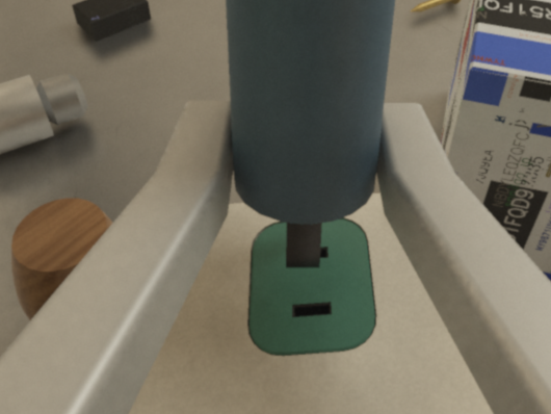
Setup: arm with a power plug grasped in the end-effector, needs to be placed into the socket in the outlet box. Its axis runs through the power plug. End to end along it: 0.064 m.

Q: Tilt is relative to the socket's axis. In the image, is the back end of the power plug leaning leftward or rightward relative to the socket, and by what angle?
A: Rightward, 7°

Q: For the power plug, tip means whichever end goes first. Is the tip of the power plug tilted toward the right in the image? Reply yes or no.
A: no

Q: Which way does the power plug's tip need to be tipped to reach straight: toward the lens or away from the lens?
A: Away from the lens, by 10°.

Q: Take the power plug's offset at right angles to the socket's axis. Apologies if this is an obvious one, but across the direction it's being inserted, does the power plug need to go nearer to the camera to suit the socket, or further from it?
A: nearer

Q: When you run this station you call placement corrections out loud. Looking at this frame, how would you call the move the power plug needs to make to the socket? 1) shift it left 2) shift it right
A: 2

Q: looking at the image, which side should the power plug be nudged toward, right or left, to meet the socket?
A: right
